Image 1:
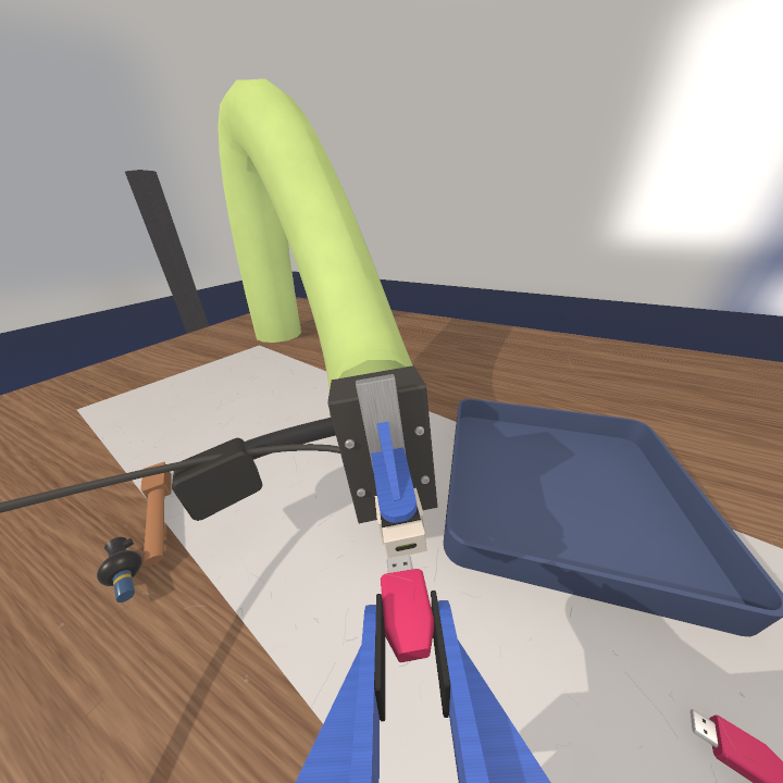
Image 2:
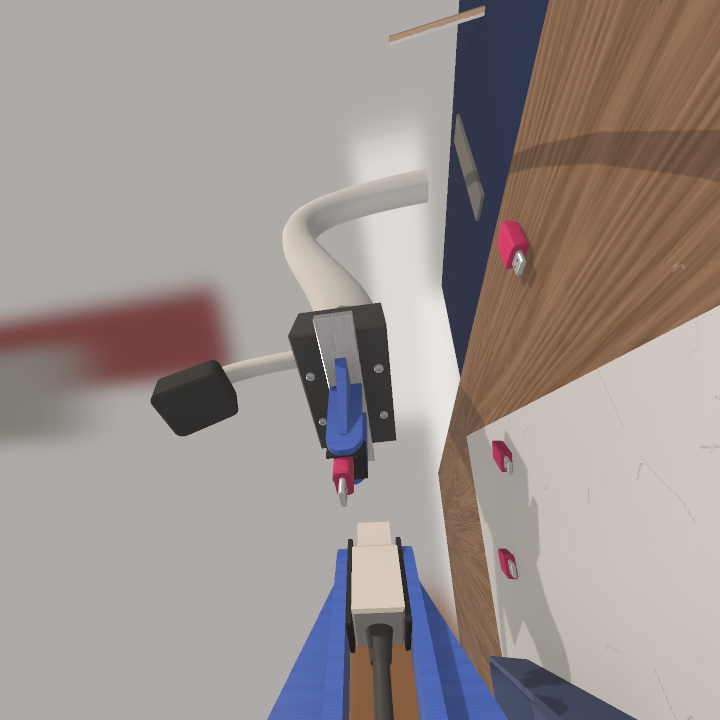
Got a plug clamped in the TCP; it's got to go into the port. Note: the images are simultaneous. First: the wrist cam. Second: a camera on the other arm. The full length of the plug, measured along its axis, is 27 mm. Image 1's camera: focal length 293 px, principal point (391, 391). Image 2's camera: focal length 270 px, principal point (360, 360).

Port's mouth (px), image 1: (406, 547)
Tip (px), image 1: (398, 557)
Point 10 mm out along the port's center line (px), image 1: (410, 571)
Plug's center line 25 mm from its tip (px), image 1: (412, 644)
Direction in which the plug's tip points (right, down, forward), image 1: [-0.12, -0.39, 0.91]
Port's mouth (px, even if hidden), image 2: (374, 536)
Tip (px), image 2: (342, 500)
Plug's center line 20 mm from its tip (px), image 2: (344, 459)
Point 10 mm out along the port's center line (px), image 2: (372, 509)
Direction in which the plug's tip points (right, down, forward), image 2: [0.02, 0.43, -0.90]
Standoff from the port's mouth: 11.9 mm
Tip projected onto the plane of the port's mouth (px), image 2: (340, 531)
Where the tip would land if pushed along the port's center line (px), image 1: (393, 529)
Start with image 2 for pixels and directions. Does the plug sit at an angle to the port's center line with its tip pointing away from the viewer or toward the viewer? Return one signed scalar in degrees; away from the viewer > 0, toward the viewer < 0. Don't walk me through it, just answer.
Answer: 0
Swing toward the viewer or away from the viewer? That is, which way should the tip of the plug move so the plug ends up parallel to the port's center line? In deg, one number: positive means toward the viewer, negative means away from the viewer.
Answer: 0
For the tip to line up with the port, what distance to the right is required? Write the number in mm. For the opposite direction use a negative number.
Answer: +11.2
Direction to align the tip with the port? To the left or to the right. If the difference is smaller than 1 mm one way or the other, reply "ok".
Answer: Right
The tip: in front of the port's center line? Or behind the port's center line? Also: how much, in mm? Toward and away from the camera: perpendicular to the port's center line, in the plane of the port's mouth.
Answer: In front, 2.7 mm
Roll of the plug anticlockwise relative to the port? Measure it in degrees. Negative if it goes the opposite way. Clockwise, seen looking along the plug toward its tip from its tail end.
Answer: -4
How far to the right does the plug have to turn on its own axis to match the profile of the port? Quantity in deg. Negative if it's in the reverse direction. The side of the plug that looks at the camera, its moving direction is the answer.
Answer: +4
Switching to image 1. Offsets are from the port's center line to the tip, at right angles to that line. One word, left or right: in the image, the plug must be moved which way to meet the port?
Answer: right
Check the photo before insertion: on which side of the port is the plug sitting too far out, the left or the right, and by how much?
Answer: The left, 3.3 mm
